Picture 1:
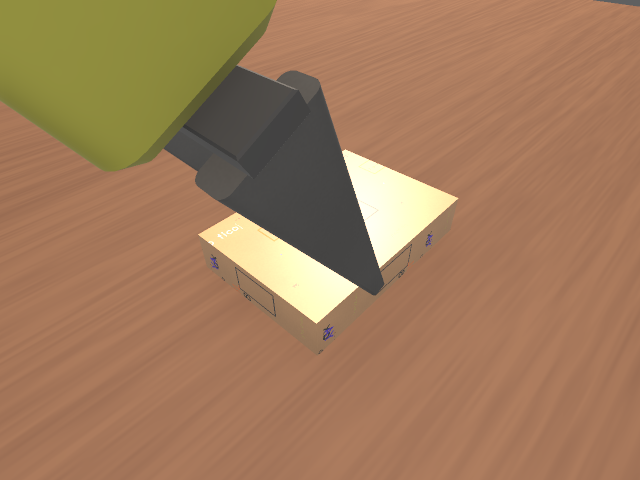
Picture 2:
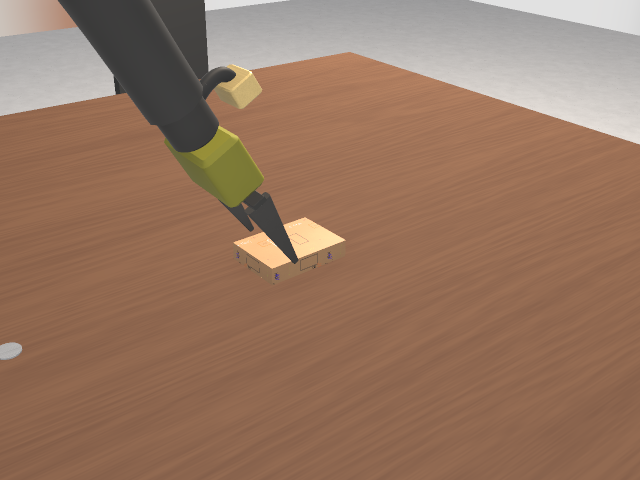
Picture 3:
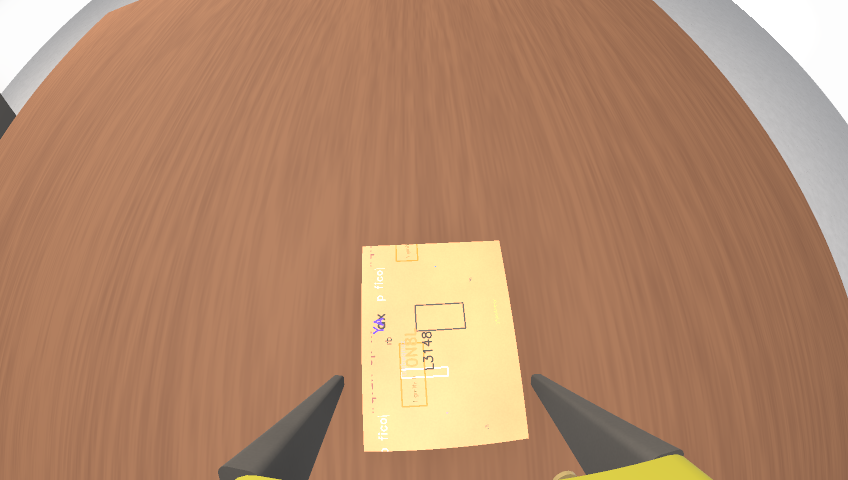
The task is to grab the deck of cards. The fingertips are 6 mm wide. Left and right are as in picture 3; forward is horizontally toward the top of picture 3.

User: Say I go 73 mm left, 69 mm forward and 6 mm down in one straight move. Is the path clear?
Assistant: No.
